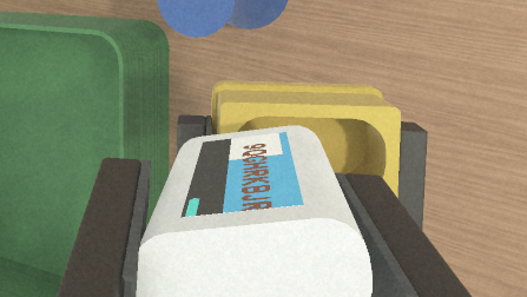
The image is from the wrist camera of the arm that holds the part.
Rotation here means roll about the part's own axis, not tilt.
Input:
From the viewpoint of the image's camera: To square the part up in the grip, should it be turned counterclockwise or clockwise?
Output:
Clockwise
